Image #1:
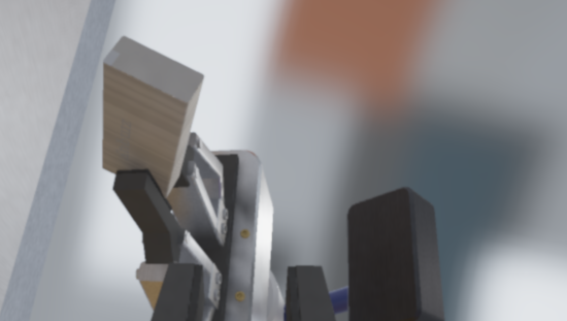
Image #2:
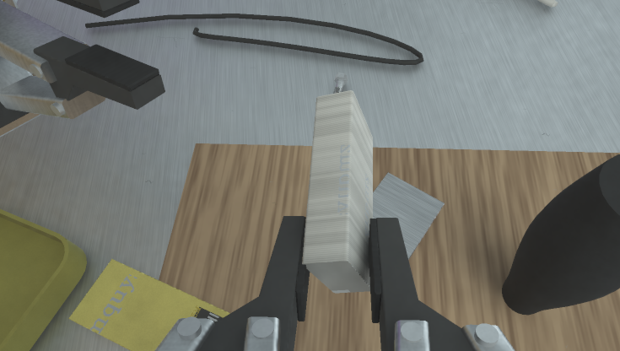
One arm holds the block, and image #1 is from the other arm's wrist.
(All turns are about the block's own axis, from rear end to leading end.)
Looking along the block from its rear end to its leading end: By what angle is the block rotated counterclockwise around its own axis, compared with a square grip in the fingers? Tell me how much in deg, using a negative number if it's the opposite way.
18
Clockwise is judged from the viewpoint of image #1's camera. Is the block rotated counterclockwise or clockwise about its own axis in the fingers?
clockwise
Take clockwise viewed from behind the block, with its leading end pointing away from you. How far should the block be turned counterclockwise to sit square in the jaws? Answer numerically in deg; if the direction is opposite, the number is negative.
-18
